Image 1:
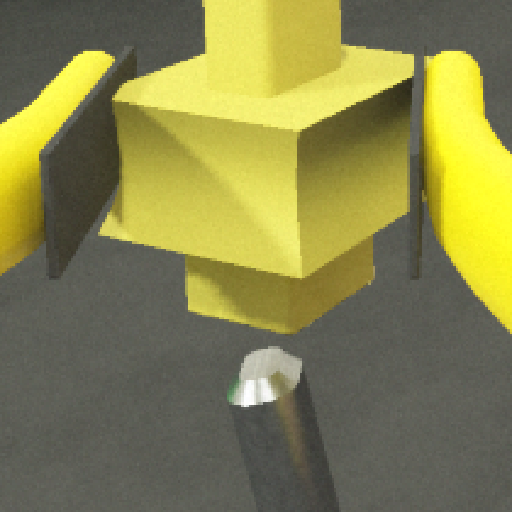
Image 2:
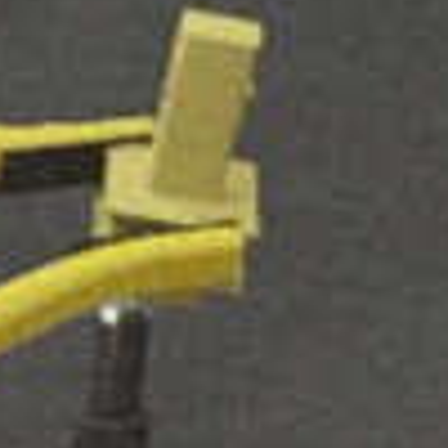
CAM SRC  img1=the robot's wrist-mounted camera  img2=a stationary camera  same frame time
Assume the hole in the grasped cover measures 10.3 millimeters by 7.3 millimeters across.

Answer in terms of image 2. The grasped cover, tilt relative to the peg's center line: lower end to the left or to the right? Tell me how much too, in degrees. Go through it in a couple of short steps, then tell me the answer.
Lower end at x=158, y=284
50 mm back along its center line: x=215, y=53
If it were straight, that would be at x=186, y=25
The difference has a component of 31.3 px to the right
At about 5.9 px/mm, that's 31.3 / 5.9 = 5.3 mm
Its tail end leans asin(5.3 / 50) = 6° that way, so its lower end points to the left
So: left, 6 degrees
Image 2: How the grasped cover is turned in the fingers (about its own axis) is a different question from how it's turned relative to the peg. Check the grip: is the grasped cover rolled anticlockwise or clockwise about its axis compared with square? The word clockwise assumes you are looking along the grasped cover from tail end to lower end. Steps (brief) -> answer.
Across its lower end, its midline runs from x=116, y=277 to x=200, y=291
Square in the fingers, that would run from x=121, y=290 to x=195, y=279
So it's rolled about 28° clockwise
So: clockwise
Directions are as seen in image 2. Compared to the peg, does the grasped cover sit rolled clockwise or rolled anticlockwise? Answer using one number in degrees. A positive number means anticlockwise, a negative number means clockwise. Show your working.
Across its lower end, its midline runs from x=116, y=277 to x=200, y=291
Matched to the peg, that would run from x=121, y=290 to x=195, y=279
So it's rolled about 28° clockwise
So: -28
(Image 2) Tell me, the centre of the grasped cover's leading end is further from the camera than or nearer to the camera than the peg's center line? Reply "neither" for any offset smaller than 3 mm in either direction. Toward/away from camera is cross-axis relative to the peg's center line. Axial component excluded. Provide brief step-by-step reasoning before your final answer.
Image 2: lower end at x=158, y=284, peg at x=125, y=303
Image 1: lower end at x=283, y=295, peg at x=261, y=364
Let g be the gap along the axis, d the offset away from image 2's camera, and s the offset to the right in image 2
s ≈ 5.5 mm
In image 2 it looks 4.0 mm out along the axis: 0.9 g + 0.43 d = 4.0
In image 1 it looks 3.6 mm across the axis (right is positive): -0.72 d + 0.69 s = 3.6
Solving: g = 4.3 mm, d = 0.3 mm
So: neither
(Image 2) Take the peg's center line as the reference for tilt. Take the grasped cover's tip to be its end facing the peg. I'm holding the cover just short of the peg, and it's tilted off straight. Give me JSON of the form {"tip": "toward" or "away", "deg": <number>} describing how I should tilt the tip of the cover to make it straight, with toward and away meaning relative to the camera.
{"tip": "toward", "deg": 10}
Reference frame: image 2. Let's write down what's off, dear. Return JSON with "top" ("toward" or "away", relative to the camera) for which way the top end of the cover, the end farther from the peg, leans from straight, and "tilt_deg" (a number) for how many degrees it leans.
{"top": "toward", "tilt_deg": 10}
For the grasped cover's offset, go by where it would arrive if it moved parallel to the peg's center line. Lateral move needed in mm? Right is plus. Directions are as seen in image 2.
-5.5 mm
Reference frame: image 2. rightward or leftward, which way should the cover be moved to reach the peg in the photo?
leftward
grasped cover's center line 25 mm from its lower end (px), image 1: x=275, y=40
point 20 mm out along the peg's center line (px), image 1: x=208, y=164
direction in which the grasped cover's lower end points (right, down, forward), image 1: [0.00, 0.96, 0.27]
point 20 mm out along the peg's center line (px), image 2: x=135, y=202
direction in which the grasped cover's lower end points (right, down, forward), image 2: [-0.30, 0.80, 0.52]
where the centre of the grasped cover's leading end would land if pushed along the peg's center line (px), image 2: x=156, y=306
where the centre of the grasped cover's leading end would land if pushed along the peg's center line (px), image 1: x=293, y=336
